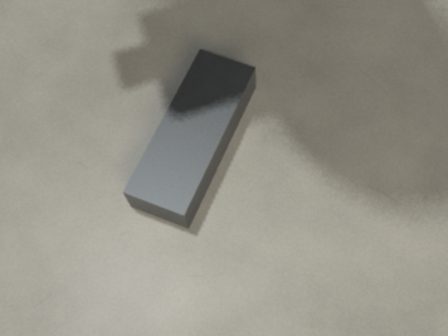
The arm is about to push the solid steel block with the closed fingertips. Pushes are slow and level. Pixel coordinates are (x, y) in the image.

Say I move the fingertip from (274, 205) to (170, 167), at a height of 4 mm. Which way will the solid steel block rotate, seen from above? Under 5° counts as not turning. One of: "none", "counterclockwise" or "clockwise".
clockwise
